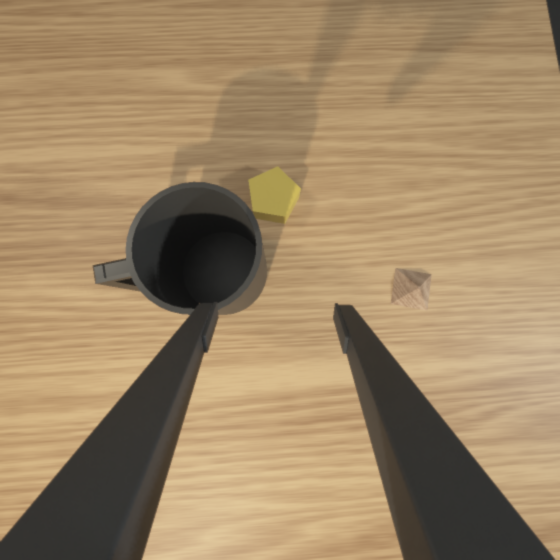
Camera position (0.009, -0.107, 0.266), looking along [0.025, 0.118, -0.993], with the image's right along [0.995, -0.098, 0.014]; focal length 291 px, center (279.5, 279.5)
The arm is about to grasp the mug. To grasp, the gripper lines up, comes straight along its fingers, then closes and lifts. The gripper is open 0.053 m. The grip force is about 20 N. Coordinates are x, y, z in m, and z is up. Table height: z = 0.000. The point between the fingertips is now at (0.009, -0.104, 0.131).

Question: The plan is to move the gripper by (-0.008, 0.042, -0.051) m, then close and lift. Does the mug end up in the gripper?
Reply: Yes

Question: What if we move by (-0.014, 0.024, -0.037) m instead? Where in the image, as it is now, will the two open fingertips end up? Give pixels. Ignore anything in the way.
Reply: (203, 272) and (293, 273)

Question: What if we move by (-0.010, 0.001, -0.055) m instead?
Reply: (219, 310) and (302, 311)

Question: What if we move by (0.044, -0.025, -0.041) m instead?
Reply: (309, 345) and (398, 346)

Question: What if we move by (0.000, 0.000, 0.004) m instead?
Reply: (216, 309) and (335, 310)

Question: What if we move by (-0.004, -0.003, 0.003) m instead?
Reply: (208, 316) and (326, 317)

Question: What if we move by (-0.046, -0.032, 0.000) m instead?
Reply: (119, 391) and (240, 392)

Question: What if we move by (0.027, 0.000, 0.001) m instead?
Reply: (275, 303) and (391, 304)

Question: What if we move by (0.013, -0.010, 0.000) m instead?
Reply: (247, 328) and (363, 329)
